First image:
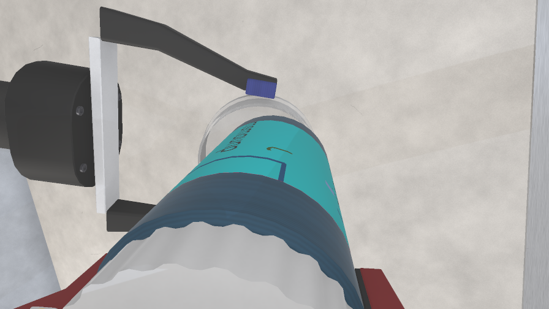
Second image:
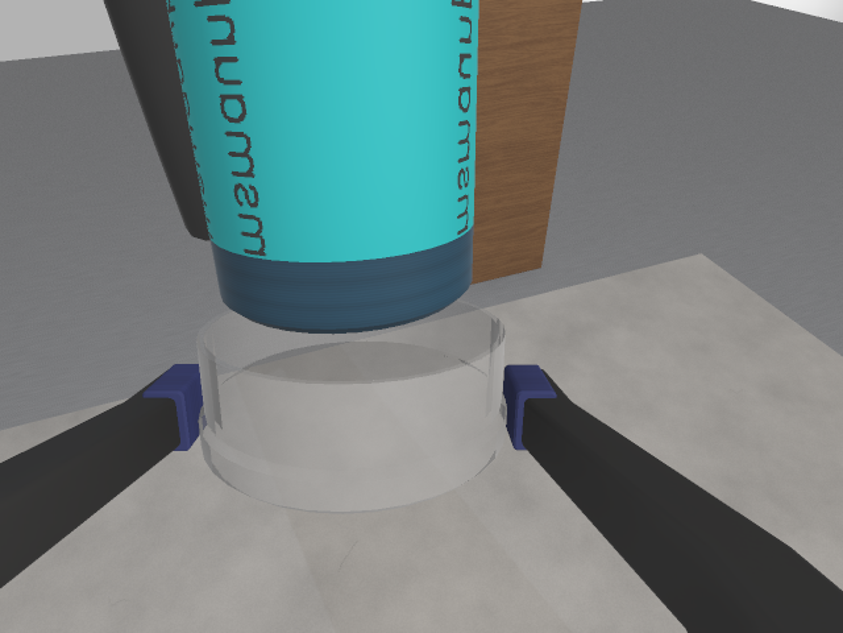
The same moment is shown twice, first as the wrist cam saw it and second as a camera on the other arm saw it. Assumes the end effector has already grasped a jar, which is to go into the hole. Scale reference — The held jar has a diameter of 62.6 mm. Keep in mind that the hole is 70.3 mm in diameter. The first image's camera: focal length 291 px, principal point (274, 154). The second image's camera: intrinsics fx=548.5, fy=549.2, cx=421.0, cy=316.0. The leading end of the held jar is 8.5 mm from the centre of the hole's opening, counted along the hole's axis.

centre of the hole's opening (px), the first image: (259, 164)
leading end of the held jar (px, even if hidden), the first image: (273, 169)
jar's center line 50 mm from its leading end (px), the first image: (260, 211)
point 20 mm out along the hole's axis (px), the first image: (258, 178)
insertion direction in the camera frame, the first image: [-0.03, -0.35, 0.94]
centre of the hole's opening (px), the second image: (355, 324)
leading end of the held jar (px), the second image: (349, 282)
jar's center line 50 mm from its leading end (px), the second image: (333, 68)
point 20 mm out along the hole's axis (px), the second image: (353, 243)
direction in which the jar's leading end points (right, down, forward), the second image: [0.02, 0.91, 0.42]
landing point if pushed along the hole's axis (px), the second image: (350, 314)
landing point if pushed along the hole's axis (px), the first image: (272, 163)
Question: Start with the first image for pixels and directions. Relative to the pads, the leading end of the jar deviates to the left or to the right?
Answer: right
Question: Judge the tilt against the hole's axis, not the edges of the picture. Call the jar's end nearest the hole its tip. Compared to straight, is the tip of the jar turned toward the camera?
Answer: No
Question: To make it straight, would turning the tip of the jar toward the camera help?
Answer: Yes
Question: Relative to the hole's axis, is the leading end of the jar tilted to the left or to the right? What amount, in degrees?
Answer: right, 7°
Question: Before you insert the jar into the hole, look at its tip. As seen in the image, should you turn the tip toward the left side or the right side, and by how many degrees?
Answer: The left side, 7 degrees
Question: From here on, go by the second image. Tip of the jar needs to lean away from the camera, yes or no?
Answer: No
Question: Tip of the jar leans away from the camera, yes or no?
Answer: Yes
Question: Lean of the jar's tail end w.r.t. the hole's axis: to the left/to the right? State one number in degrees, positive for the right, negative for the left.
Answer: -3
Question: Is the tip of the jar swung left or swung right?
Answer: It's swung right.
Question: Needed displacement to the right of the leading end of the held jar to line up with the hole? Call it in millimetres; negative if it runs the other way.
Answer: 1.3
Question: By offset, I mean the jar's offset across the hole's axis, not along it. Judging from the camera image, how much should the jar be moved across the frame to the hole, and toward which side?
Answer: 1.3 mm toward the right
